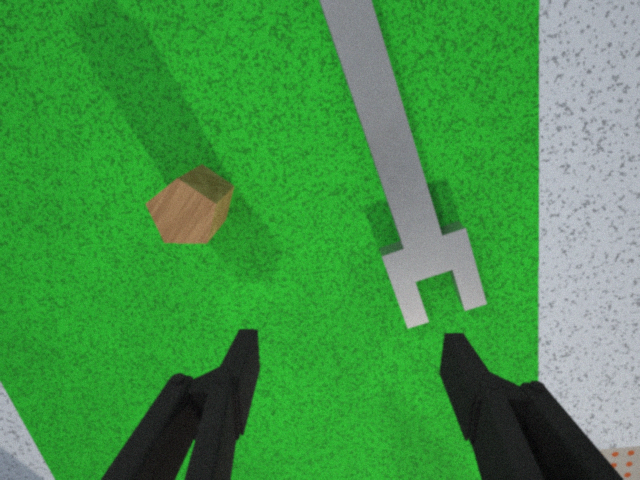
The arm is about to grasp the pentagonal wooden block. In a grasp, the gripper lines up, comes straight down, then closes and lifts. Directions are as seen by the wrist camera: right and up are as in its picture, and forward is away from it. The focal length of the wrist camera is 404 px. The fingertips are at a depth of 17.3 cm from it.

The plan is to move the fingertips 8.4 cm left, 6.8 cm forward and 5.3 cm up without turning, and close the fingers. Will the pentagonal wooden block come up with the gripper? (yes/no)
yes

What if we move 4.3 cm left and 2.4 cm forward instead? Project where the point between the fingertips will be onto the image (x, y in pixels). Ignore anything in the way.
(259, 337)

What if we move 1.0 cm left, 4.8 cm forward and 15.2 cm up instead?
(324, 48)

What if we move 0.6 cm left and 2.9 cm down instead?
(336, 420)

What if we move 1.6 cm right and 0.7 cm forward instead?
(385, 347)

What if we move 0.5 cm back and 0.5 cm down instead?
(350, 366)

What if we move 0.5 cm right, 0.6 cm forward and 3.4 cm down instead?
(361, 424)

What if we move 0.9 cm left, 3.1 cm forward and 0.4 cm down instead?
(328, 343)

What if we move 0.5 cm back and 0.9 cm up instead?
(350, 334)
